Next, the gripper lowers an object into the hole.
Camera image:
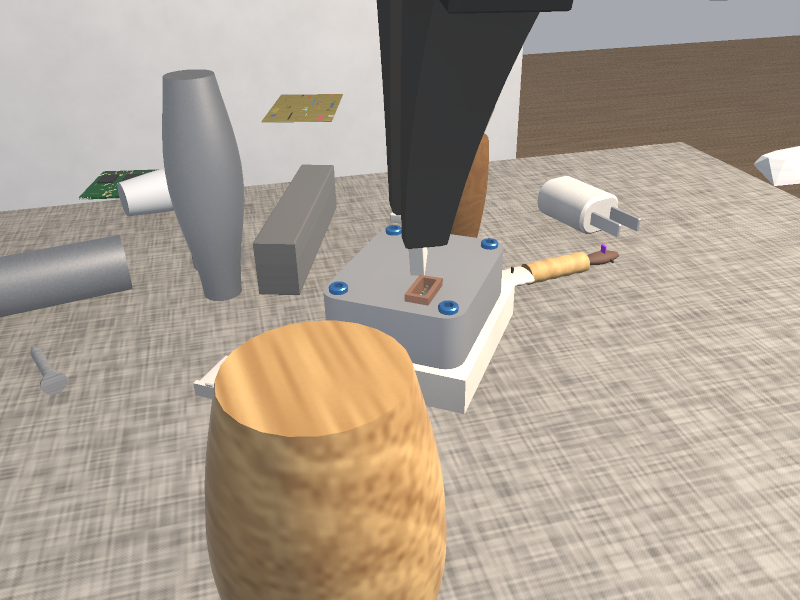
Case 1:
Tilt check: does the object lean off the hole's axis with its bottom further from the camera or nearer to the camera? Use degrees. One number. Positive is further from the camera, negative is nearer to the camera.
15.0
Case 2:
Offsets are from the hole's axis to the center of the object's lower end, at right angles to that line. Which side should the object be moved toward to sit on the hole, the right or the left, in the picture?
right
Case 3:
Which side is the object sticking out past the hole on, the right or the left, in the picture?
left
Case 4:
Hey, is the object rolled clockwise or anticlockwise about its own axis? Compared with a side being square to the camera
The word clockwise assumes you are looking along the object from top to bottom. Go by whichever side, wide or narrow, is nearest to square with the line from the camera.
clockwise
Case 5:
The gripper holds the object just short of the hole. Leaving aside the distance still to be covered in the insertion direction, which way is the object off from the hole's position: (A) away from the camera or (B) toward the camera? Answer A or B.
B
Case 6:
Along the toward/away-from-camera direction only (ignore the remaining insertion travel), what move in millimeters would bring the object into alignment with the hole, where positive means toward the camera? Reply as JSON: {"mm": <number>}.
{"mm": -2}
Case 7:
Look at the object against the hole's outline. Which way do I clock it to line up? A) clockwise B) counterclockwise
A
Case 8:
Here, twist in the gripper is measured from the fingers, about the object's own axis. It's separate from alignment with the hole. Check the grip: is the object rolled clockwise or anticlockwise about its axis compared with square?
clockwise
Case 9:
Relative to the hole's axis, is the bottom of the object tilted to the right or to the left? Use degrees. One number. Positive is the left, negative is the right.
-2.4
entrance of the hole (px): [423, 286]
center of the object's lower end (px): [419, 264]
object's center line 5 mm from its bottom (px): [418, 252]
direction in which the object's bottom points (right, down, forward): [0.07, 0.72, 0.69]
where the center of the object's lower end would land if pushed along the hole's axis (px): [419, 289]
